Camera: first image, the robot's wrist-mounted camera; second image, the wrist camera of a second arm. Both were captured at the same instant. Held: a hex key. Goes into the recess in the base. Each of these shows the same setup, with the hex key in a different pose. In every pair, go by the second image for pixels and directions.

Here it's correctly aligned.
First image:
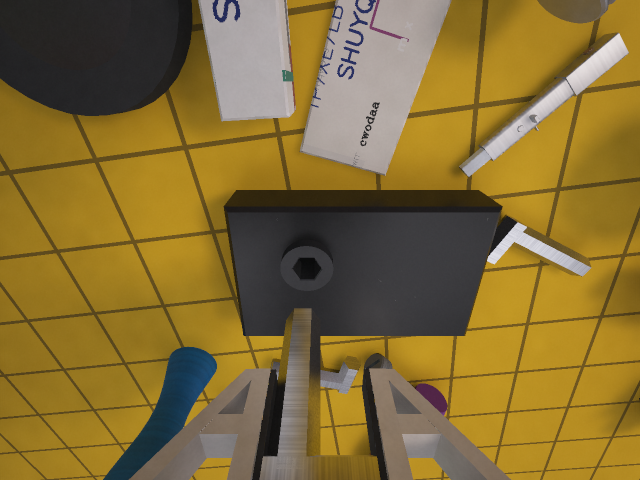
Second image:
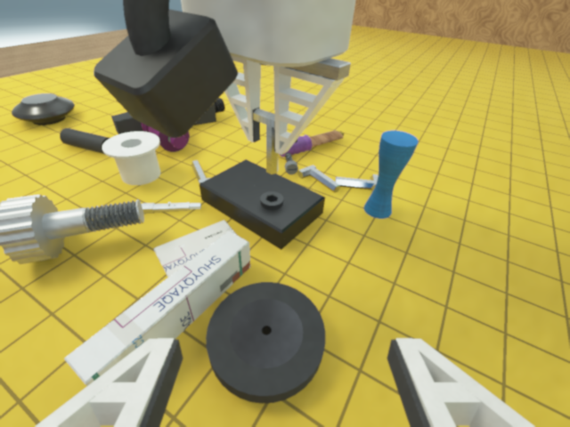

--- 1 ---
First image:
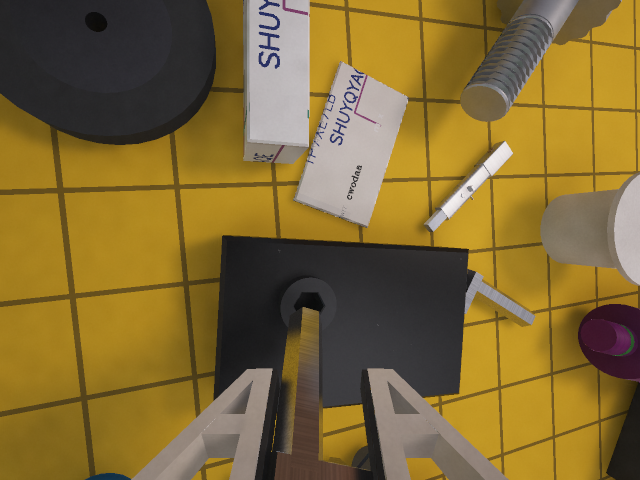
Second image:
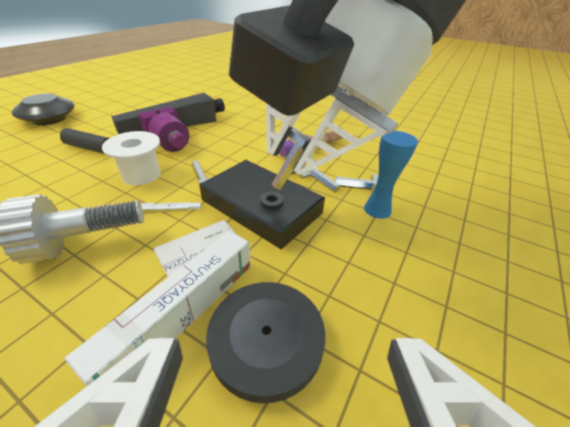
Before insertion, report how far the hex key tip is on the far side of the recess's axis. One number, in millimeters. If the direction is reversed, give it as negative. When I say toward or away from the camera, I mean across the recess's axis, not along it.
-2.0
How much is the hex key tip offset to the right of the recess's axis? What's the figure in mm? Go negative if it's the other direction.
+2.9
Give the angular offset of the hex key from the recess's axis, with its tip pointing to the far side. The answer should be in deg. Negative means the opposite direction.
-13
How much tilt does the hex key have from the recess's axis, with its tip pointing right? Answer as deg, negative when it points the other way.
-27

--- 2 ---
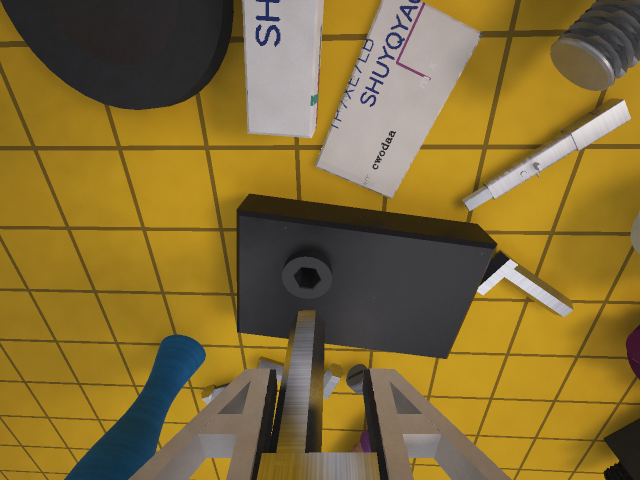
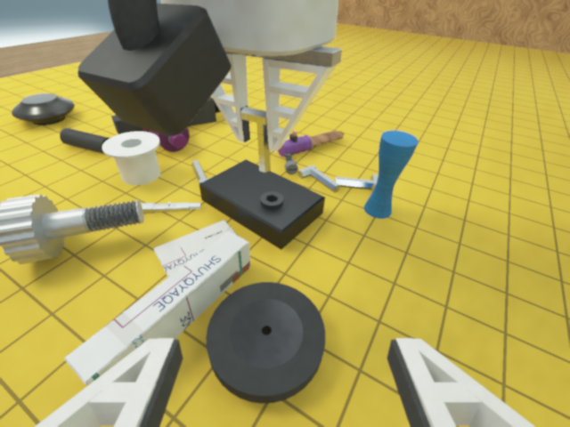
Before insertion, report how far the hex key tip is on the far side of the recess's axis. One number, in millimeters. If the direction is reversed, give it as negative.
-2.1
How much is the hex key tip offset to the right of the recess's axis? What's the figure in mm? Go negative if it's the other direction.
-4.6
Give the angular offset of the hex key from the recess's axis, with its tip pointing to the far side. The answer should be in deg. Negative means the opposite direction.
+1
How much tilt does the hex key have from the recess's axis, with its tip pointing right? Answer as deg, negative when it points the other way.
+2
